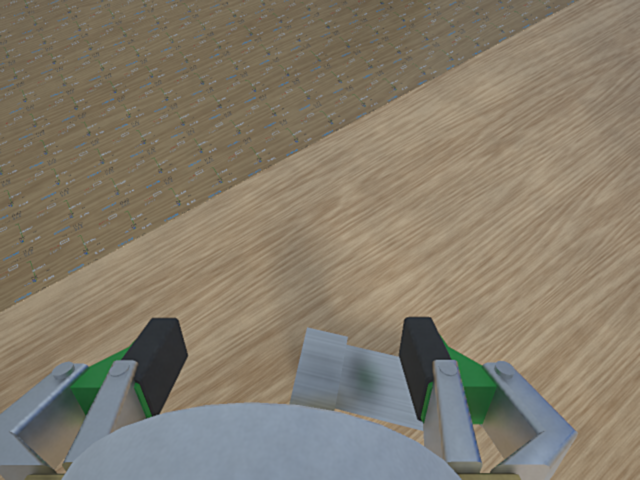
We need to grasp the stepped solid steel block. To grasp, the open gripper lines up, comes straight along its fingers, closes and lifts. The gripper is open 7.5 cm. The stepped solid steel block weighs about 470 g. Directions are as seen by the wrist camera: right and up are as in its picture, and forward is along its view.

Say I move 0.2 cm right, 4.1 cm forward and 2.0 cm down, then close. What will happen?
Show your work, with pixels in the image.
Open fingertips: (226, 352) and (382, 351)
Their height above the table: 5.3 cm
Way in: clear.
The fingers overlap it by 0.8 cm from their tips.
Width at the pads: 2.0 cm
Once gripped, the pads press on it about 5° from head-on.
Weight: about 470 g
Center of mass: (344, 376)
The pads can hold that.
Answer: It's held firmly, and lifts cleanly.
